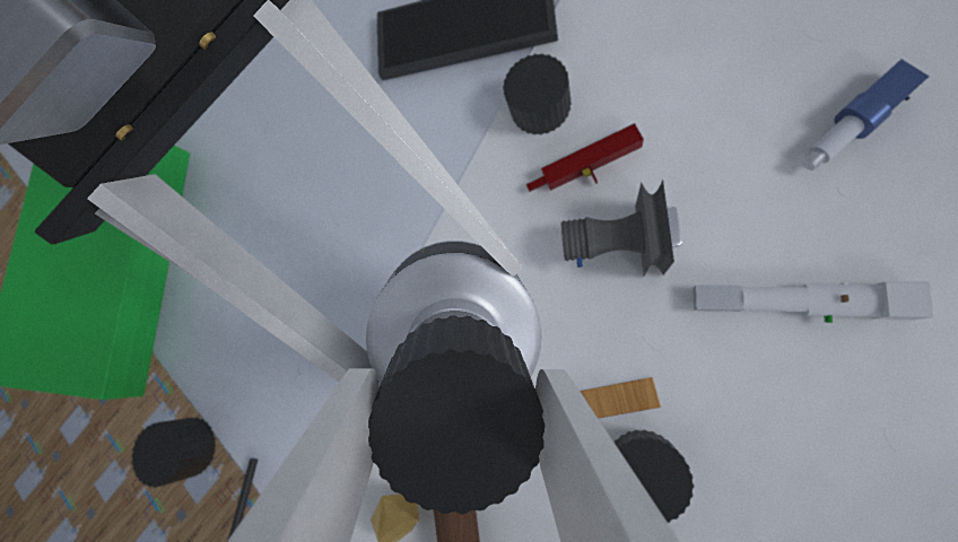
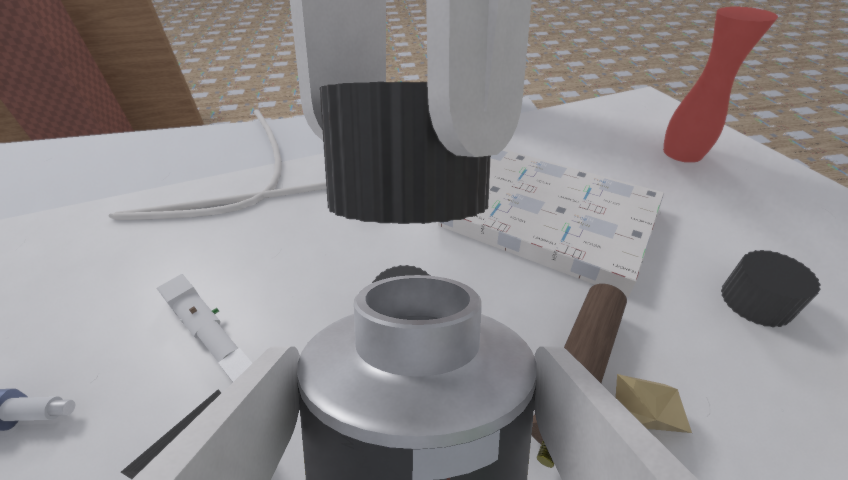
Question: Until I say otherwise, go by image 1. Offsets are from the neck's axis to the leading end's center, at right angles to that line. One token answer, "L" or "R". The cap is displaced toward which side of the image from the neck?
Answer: R

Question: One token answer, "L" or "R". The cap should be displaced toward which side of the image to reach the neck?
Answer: L

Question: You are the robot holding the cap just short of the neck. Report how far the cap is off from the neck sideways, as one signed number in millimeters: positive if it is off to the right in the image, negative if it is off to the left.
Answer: +0.9 mm

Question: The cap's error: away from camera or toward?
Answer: Toward the camera.
